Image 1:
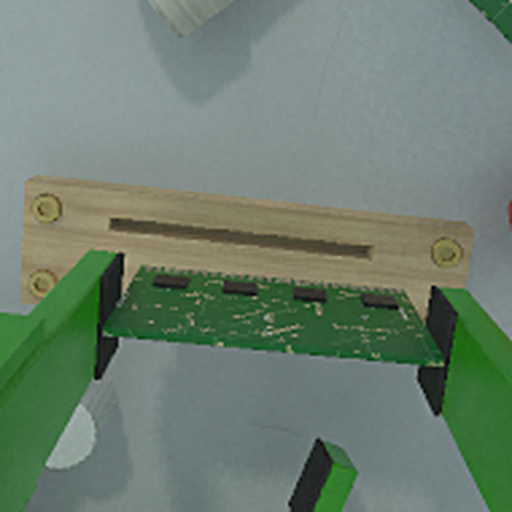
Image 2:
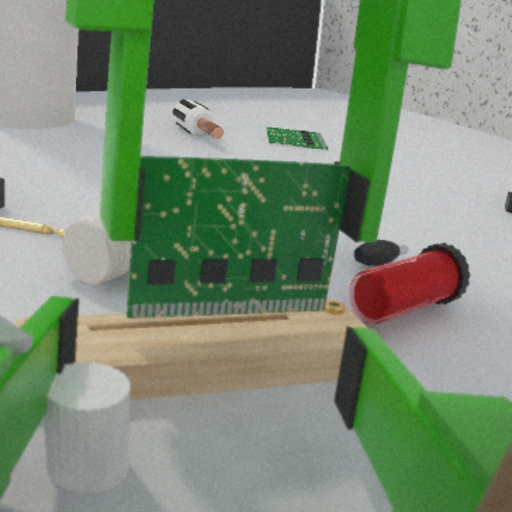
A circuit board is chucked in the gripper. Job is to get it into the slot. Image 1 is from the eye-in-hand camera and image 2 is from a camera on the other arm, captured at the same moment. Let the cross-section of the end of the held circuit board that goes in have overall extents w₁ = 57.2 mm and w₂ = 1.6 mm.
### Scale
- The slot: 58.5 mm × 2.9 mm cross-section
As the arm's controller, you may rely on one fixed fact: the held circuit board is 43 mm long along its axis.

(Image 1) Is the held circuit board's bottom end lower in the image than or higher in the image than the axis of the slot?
lower
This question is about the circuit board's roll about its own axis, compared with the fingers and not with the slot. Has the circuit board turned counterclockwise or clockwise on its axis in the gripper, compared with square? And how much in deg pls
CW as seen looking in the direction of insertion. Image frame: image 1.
counterclockwise, 1°
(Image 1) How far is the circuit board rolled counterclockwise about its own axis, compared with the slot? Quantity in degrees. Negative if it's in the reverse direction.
1
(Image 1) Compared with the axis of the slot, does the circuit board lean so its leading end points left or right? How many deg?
left, 2°
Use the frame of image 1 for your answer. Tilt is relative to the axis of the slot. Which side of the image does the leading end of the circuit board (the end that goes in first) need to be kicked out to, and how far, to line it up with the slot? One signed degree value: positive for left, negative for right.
-2°
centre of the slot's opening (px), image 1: (239, 239)
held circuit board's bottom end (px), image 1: (271, 280)
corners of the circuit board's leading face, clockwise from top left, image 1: (145, 265), (399, 289), (398, 296), (144, 272)
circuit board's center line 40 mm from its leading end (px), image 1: (273, 341)
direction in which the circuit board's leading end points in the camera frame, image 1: [0.03, -0.21, 0.98]
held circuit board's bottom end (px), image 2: (229, 313)
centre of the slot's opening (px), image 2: (192, 322)
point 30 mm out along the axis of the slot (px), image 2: (201, 221)
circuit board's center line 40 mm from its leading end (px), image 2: (248, 170)
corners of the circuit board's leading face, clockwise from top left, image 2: (129, 315), (319, 308), (321, 311), (130, 318)
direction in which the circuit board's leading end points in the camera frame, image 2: [-0.09, 0.91, 0.40]
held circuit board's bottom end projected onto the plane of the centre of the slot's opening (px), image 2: (227, 332)
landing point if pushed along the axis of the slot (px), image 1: (272, 274)
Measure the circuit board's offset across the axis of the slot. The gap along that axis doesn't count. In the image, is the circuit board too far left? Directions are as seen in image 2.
No
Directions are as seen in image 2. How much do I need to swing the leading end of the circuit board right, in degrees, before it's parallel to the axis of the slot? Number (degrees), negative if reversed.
1
